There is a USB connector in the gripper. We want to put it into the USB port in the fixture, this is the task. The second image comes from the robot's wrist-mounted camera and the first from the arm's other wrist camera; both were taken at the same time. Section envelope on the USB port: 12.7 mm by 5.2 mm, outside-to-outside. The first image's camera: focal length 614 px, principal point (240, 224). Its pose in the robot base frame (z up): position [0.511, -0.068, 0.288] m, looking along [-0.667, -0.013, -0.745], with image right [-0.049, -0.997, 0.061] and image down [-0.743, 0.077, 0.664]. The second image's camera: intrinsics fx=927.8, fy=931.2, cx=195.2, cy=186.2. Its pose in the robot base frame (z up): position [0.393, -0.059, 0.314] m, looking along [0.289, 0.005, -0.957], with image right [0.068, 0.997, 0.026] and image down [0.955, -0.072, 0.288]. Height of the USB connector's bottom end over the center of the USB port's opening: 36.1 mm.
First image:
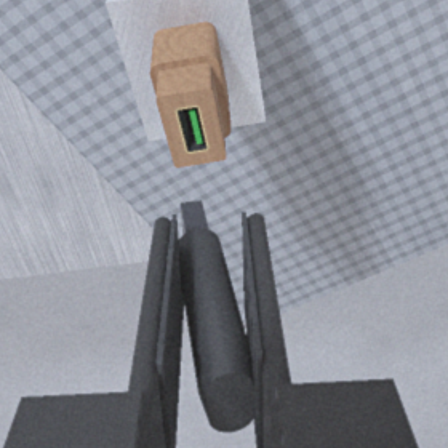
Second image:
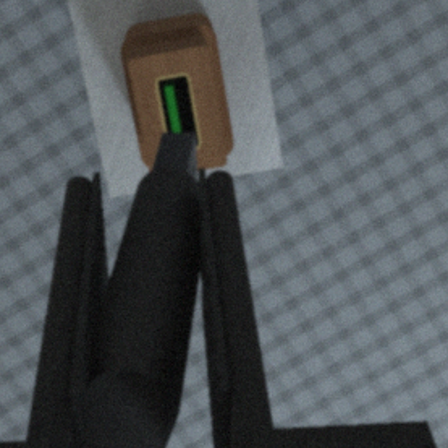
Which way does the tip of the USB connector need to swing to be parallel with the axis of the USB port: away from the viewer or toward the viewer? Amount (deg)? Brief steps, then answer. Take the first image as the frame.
If it were straight, the USB connector would be seen about 42° from end-on
It's seen about 31° from end-on
Its back end leans 42 - 31 = 11° toward the viewer, so its tip points away from the viewer
Answer: 11° toward
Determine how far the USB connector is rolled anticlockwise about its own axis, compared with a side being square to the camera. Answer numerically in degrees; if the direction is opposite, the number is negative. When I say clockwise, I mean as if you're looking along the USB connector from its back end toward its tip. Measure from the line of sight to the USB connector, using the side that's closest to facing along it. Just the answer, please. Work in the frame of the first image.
-6
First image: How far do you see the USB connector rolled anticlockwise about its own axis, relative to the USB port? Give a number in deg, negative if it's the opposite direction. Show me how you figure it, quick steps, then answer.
Across its tip, its midline runs from (182, 227) to (203, 225)
Matched to the USB port, that would run from (182, 229) to (203, 223)
So it's rolled about 8° clockwise
Answer: -8
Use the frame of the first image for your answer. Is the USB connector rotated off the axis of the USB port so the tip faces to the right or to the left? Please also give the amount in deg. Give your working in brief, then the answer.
Tip at (192, 226)
30 mm back along its center line: (212, 318)
If it were straight, that would be at (193, 345)
The difference has a component of 18.9 px to the right
At about 6.02 px/mm, that's 18.9 / 6.02 = 3.1 mm
Its back end leans asin(3.1 / 30) = 6° that way, so its tip points to the left
Answer: 6° left
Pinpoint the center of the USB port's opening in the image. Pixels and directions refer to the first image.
(192, 130)
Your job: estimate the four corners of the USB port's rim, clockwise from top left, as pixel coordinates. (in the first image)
(176, 110), (197, 106), (207, 149), (187, 152)
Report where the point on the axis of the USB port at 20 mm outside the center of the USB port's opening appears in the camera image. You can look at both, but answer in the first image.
(192, 179)
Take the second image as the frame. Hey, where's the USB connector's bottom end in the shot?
(180, 171)
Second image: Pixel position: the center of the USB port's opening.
(178, 113)
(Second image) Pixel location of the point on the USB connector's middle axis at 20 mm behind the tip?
(163, 250)
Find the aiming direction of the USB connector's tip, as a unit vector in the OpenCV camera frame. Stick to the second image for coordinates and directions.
[0.08, -0.47, 0.88]
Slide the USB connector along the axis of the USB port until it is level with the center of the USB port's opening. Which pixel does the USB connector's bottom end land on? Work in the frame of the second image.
(178, 114)
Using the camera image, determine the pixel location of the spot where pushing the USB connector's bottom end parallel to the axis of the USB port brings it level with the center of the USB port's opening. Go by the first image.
(192, 129)
